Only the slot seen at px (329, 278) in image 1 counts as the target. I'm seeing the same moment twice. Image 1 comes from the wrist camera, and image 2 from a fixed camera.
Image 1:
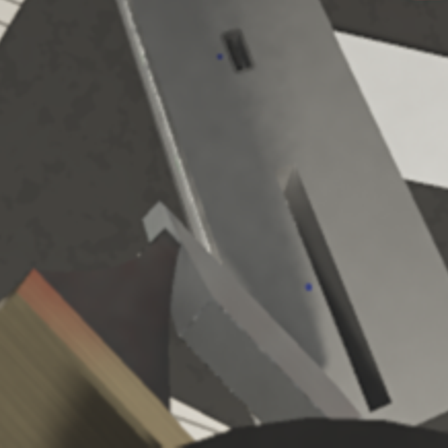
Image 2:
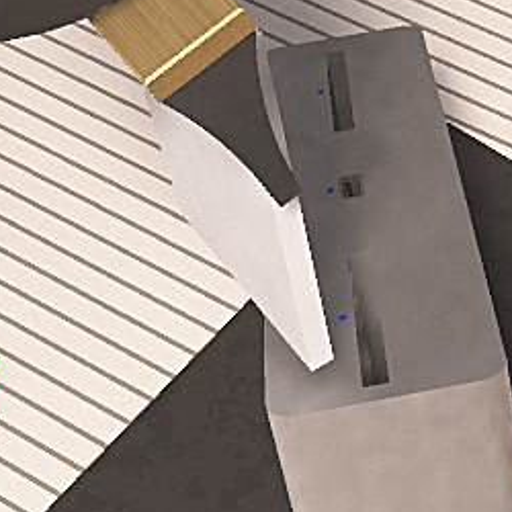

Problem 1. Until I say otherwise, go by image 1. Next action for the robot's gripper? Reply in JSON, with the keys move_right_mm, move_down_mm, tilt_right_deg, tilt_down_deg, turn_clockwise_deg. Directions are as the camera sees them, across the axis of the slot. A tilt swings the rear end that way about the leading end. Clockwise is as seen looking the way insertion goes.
{"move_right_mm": 24.2, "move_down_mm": -6.5, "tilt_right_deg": -8, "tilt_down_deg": -17, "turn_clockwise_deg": 26}
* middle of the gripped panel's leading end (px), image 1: (239,301)
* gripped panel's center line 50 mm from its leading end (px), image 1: (285,370)
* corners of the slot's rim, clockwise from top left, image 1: (274,170), (294,162), (392,403), (369,413)
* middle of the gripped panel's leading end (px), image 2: (254,283)
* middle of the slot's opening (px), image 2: (367,313)
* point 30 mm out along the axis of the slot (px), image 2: (344,207)
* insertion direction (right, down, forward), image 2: [0.12, 0.84, 0.52]
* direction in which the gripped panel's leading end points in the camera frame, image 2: [0.04, 0.64, 0.77]
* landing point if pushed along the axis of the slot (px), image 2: (265,327)
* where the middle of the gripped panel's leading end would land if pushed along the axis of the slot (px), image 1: (238,306)
